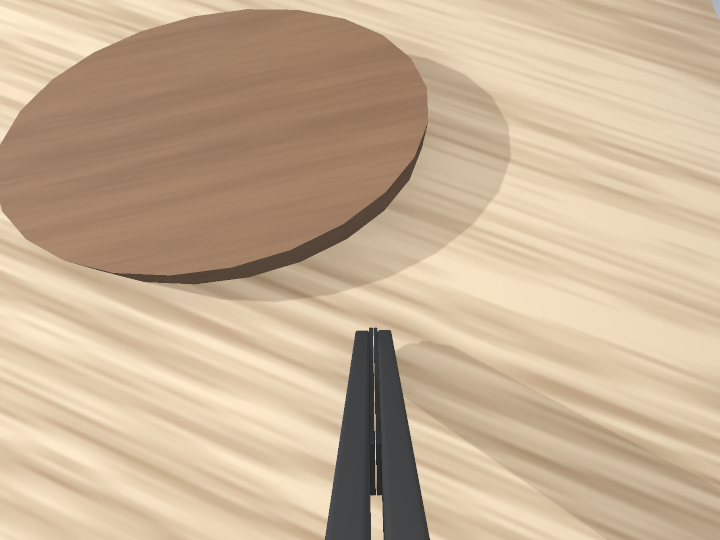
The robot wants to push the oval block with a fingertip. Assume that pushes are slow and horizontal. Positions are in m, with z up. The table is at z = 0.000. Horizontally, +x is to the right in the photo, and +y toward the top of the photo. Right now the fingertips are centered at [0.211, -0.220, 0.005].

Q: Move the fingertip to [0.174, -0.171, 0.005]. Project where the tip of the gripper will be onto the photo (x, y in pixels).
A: [256, 194]

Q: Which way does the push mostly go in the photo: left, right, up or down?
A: up

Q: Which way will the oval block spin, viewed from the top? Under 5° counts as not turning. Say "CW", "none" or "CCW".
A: none

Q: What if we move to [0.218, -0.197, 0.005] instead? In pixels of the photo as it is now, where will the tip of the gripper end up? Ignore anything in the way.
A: [394, 273]

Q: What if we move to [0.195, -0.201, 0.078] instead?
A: [243, 197]
